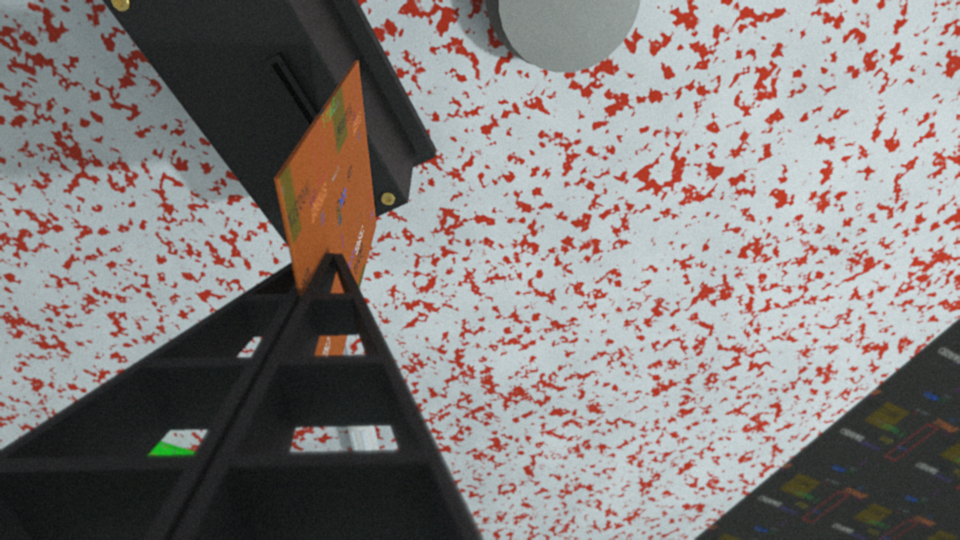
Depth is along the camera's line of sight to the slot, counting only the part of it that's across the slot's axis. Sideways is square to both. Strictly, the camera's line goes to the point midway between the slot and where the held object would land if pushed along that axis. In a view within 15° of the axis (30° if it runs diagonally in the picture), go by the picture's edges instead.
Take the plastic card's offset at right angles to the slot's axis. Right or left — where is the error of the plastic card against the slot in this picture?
Right

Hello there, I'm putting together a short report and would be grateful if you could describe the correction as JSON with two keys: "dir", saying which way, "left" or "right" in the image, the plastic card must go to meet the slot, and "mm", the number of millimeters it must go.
{"dir": "left", "mm": 13.9}

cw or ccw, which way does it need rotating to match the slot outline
ccw

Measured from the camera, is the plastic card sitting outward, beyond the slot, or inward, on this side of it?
Inward

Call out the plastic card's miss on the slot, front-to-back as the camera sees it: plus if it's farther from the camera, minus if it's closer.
-10.9 mm
